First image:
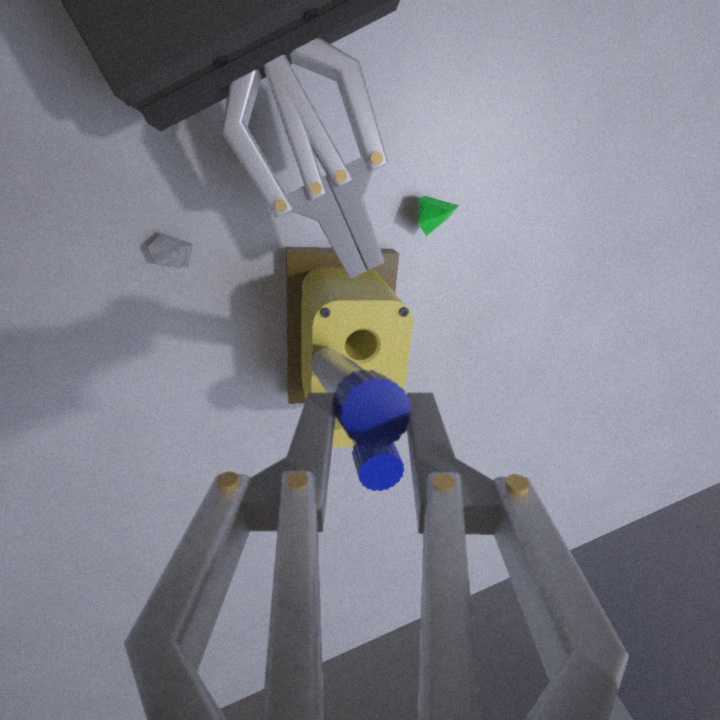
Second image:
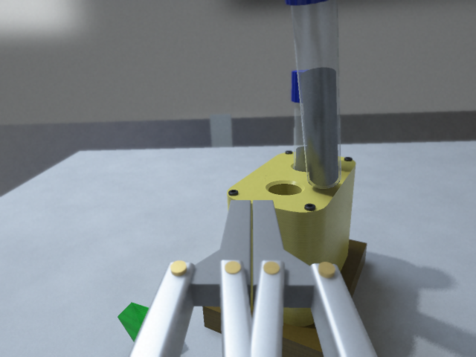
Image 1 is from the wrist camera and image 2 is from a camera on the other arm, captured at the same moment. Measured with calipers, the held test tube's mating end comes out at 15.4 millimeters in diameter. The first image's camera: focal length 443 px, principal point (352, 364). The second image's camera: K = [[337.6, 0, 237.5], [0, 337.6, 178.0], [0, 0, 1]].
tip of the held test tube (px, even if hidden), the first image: (327, 363)
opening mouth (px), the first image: (361, 346)
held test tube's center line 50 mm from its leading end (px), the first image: (347, 383)
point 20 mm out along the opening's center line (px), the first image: (371, 365)
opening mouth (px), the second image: (285, 187)
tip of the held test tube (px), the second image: (323, 179)
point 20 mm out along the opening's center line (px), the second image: (285, 147)
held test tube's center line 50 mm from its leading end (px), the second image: (318, 76)
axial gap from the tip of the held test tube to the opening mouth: 4.4 mm
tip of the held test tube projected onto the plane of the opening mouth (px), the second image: (323, 188)
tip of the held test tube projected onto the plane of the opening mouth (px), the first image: (326, 359)

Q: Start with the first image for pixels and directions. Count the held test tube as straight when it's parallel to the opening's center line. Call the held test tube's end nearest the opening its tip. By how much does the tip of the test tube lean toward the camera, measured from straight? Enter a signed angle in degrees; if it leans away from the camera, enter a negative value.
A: -17°

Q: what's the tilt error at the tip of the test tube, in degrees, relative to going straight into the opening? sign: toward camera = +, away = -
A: -17°
